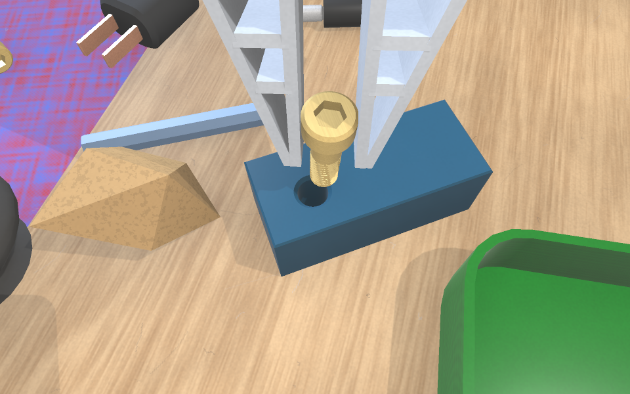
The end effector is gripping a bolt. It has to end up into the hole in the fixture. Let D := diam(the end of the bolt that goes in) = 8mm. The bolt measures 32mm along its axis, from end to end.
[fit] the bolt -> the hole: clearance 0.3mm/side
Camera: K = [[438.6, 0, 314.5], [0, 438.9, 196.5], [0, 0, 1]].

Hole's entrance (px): (312, 191)
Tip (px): (323, 174)
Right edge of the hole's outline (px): (328, 191)
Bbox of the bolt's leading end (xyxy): [310, 161, 337, 187]
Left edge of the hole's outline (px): (297, 191)
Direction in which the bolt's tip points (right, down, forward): [-0.02, 0.34, 0.94]
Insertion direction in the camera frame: [0.01, 0.47, 0.88]

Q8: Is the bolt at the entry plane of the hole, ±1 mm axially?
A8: Yes
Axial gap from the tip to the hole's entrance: 0.7 mm
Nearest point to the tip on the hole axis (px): (312, 190)
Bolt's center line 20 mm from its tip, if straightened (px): (324, 130)

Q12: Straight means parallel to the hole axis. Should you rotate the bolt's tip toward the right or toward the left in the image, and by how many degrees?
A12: Toward the right, 2°

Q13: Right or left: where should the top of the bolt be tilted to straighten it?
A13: left

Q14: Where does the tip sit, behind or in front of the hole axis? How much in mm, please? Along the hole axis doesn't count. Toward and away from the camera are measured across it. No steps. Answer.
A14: 5.0 mm behind

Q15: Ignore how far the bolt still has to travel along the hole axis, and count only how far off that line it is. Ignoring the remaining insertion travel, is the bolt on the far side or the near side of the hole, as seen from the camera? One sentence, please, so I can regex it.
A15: It is on the far side.

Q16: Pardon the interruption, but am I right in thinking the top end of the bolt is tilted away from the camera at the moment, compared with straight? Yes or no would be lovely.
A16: No
